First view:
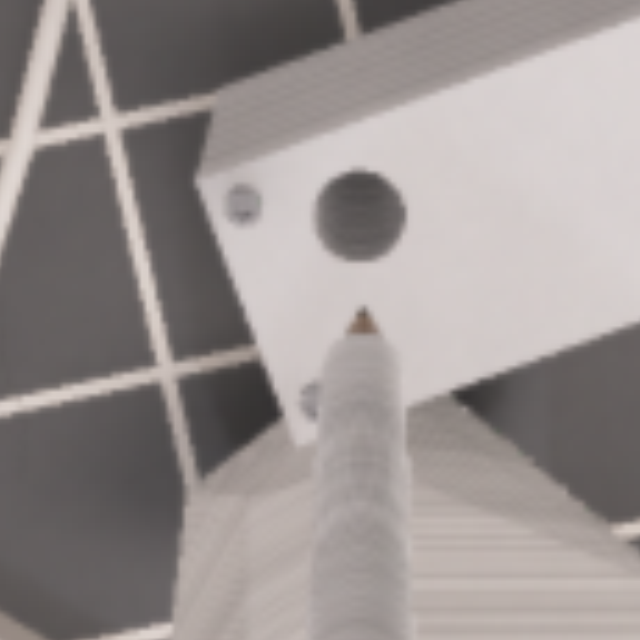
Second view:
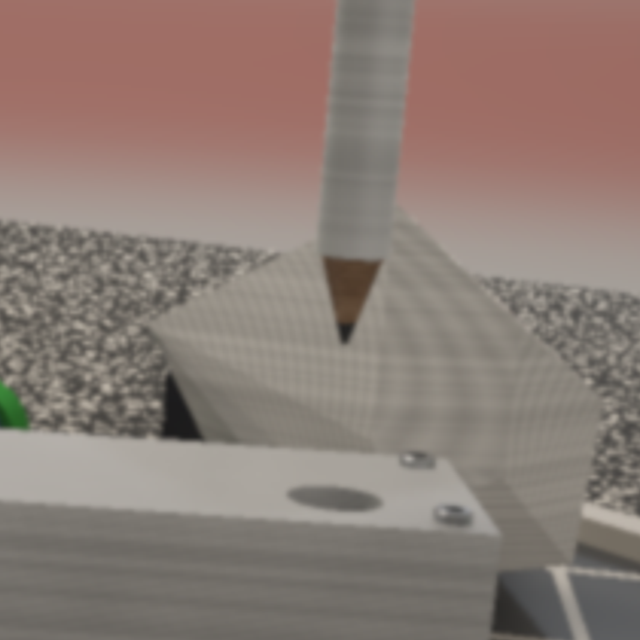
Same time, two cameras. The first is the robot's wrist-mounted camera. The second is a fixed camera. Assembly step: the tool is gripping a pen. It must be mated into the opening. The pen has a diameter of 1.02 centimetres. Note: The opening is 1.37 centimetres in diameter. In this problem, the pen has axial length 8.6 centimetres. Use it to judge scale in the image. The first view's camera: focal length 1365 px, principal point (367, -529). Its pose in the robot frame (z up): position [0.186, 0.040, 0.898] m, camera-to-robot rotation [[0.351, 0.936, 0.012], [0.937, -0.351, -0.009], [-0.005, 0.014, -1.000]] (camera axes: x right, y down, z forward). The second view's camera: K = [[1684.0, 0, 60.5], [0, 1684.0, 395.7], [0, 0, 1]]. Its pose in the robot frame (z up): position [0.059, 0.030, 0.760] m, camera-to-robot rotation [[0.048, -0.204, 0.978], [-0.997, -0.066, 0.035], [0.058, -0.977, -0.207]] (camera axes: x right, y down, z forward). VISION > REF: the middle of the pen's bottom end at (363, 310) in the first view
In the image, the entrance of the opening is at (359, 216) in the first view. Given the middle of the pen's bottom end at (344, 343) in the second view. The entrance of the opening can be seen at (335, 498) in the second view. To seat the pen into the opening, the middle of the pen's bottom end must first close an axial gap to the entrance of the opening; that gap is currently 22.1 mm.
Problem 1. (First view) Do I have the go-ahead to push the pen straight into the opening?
Yes. It's lined up and straight, so push it straight in.
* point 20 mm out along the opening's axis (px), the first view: (357, 301)
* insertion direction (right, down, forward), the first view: [0.00, -0.01, 1.00]
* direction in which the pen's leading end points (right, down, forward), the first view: [0.00, -0.01, 1.00]
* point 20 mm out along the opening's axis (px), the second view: (348, 359)
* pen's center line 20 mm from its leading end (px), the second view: (357, 199)
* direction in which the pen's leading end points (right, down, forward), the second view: [-0.05, 0.98, 0.21]
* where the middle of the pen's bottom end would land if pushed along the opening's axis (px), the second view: (329, 497)
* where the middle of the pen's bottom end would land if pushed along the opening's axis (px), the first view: (364, 216)
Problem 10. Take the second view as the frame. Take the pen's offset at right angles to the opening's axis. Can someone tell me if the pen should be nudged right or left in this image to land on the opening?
It should be nudged right.
